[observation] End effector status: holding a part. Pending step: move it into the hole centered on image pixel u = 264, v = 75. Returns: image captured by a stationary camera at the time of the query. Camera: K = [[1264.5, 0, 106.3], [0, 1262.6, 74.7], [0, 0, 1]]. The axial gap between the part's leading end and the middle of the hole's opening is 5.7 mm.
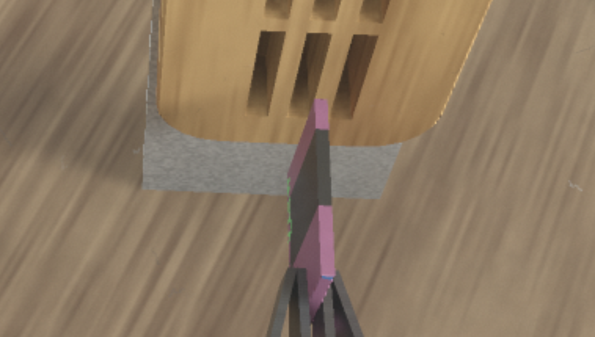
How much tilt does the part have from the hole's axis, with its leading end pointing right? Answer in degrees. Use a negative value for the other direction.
1
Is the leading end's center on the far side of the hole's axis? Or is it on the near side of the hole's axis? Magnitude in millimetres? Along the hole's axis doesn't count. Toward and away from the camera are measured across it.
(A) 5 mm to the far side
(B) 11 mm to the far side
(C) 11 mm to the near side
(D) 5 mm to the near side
B
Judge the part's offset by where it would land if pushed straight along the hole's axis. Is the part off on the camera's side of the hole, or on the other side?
the other side
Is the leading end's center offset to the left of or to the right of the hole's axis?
right
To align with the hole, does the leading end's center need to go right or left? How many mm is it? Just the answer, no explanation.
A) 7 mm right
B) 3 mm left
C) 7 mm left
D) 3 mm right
C
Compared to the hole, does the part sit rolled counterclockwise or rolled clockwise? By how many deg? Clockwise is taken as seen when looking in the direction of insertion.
clockwise, 4°
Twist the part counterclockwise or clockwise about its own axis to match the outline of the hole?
counterclockwise
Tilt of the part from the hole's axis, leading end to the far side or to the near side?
far side
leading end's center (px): (306, 137)
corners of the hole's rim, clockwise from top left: (260, 30), (286, 31), (267, 116), (244, 115)
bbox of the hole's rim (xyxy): [244, 30, 286, 116]
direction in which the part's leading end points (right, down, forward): [0.07, -0.81, 0.58]
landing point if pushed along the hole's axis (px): (305, 109)
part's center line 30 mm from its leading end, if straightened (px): (314, 302)
